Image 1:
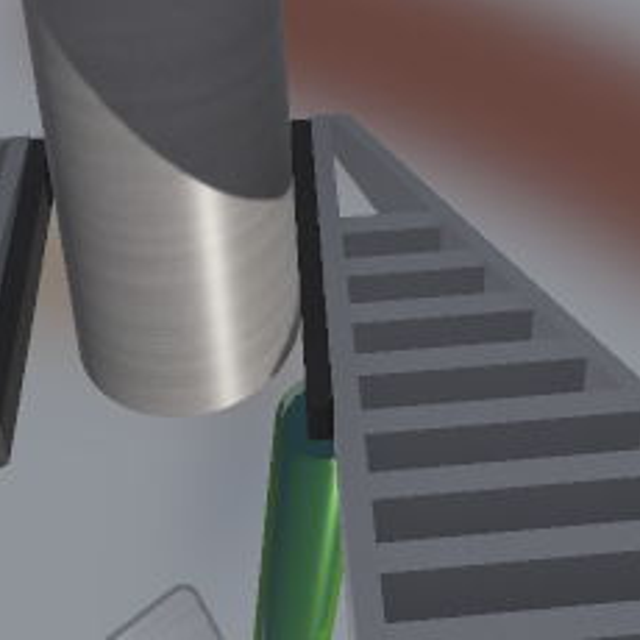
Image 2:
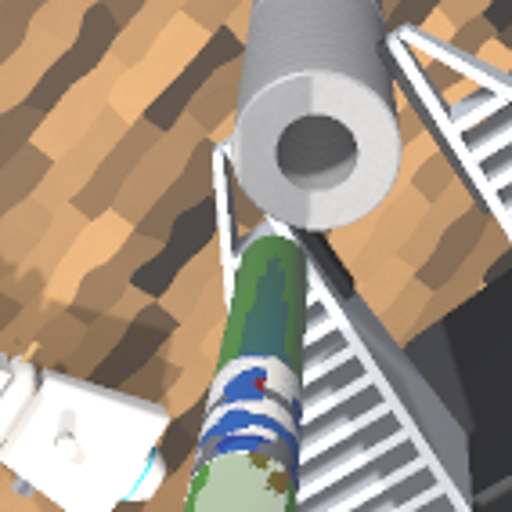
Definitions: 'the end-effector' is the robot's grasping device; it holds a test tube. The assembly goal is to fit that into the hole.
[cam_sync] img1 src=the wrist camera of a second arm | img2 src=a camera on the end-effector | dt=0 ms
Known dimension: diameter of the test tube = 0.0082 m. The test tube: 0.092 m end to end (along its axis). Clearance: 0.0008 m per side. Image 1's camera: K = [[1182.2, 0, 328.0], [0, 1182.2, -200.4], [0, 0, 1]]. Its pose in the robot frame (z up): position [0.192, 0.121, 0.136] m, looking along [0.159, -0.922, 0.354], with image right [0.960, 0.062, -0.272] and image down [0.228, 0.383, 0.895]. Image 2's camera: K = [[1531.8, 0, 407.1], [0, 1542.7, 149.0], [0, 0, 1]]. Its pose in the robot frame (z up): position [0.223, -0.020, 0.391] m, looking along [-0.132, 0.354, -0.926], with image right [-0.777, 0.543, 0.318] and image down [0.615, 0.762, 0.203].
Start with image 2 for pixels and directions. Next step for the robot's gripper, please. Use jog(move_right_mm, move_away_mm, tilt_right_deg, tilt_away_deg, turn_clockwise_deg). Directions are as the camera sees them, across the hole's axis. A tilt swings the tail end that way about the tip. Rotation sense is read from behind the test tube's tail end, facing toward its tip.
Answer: jog(4.6, -13.2, 1, 11, 0)
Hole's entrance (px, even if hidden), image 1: [190, 322]
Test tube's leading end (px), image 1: [322, 416]
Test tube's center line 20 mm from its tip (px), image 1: [306, 532]
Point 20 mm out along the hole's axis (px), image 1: [206, 472]
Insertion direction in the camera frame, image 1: [-0.03, -0.91, -0.41]
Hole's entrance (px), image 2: [316, 153]
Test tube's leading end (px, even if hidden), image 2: [274, 266]
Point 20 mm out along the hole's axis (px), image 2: [316, 222]
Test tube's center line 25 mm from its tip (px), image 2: [265, 329]
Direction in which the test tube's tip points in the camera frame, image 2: [-0.05, -0.18, 0.98]
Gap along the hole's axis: 3.5 mm
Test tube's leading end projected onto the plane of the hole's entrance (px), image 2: [275, 253]
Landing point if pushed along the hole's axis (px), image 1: [321, 387]
